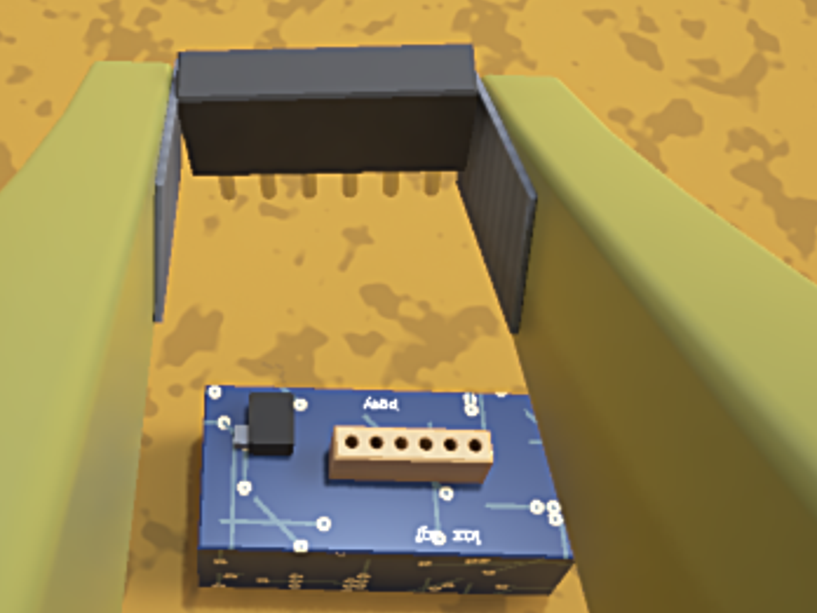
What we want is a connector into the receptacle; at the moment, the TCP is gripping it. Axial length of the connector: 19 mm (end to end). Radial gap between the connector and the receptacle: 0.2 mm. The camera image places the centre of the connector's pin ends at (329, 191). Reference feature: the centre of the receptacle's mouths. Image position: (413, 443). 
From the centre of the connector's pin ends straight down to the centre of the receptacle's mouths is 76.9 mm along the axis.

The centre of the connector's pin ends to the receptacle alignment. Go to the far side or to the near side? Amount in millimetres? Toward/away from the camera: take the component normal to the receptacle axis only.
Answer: 14.2 mm to the far side
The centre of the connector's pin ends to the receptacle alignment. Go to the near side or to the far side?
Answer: far side
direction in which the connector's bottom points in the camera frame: [0.07, 0.54, 0.84]
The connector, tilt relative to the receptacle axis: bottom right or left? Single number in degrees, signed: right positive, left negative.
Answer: 4
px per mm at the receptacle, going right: 7.2
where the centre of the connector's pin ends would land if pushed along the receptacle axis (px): (282, 507)
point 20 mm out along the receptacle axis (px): (434, 381)
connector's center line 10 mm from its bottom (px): (327, 132)
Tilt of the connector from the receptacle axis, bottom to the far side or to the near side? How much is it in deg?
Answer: 8° to the far side
